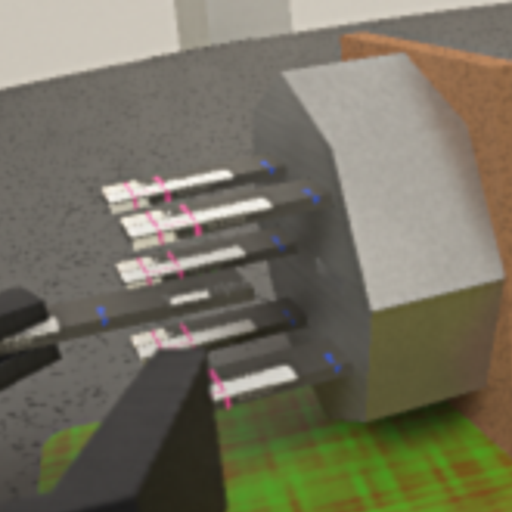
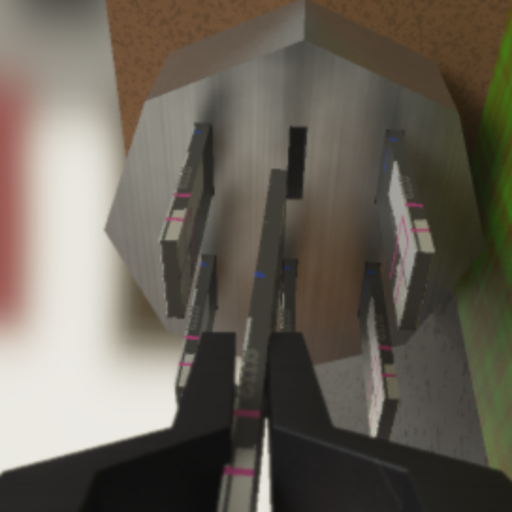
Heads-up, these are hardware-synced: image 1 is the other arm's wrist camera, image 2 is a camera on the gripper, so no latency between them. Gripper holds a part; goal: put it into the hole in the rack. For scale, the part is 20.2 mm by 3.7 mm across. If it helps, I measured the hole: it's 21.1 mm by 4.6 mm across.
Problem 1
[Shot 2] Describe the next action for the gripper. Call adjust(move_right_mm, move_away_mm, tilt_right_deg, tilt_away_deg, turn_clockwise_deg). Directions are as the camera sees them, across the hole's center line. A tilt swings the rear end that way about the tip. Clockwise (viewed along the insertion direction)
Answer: adjust(3.9, 1.0, 2, 0, 1)
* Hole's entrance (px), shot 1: x=329, y=275
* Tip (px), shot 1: x=244, y=283
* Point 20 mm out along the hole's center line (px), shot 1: x=261, y=292
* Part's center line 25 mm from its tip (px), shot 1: x=154, y=301
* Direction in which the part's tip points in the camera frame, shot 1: [0.89, -0.21, 0.40]
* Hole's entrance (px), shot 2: x=296, y=164
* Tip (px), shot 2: x=278, y=208
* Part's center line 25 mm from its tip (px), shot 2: x=270, y=271
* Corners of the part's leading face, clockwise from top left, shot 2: x=271, y=168, x=287, y=169, x=284, y=244, x=269, y=243
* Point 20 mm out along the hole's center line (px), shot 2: x=295, y=202
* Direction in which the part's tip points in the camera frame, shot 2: [0.10, -0.65, 0.76]
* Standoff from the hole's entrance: 24.4 mm
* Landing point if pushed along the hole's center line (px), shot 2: x=281, y=160
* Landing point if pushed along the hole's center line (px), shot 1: x=329, y=263
